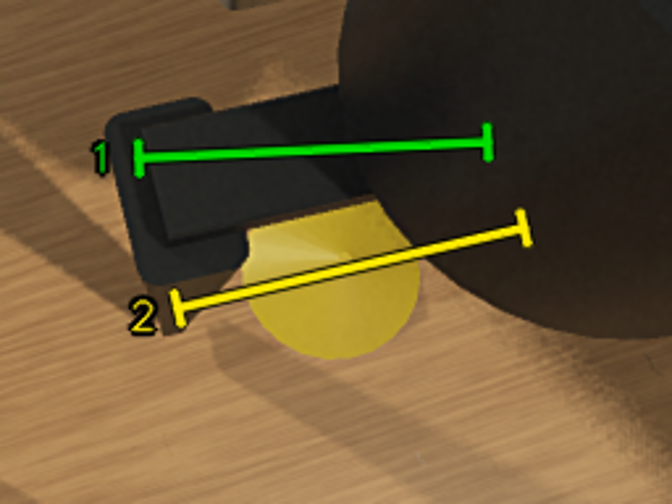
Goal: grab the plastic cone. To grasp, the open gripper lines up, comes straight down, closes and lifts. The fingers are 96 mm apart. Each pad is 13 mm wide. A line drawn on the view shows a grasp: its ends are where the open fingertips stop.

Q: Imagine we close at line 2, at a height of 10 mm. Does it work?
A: No
